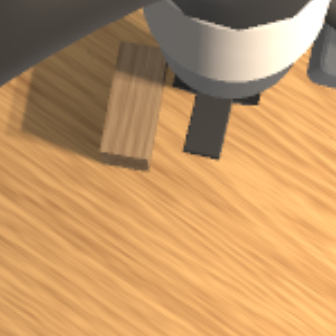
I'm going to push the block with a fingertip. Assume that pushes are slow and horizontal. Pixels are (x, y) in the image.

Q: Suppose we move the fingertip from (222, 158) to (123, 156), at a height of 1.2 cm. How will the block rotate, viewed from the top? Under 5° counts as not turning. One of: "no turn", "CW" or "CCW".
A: CW
